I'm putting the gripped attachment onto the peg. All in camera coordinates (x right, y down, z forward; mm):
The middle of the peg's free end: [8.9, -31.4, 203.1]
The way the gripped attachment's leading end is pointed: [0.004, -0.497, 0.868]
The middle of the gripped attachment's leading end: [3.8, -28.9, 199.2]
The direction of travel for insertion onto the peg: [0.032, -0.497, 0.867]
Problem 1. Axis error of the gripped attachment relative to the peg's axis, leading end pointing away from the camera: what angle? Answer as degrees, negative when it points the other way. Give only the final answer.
0.0
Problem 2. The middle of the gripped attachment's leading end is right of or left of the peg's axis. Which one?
Left
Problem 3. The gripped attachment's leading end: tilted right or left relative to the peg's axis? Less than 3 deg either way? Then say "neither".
neither
